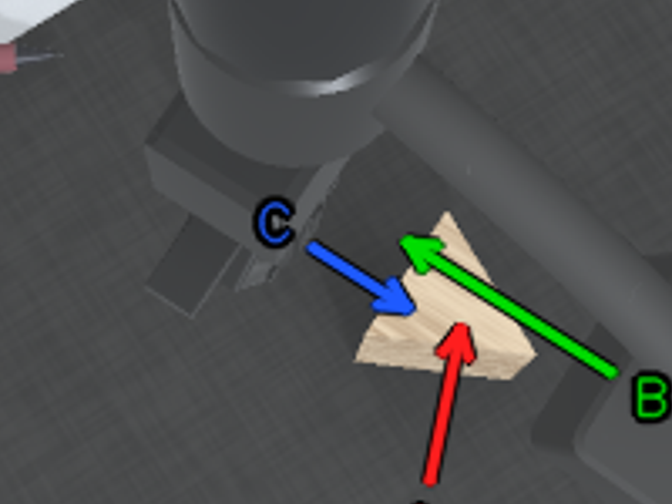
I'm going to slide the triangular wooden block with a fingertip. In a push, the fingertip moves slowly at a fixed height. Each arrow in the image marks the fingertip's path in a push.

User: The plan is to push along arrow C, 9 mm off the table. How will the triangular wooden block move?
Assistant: It slides along with almost no turn.
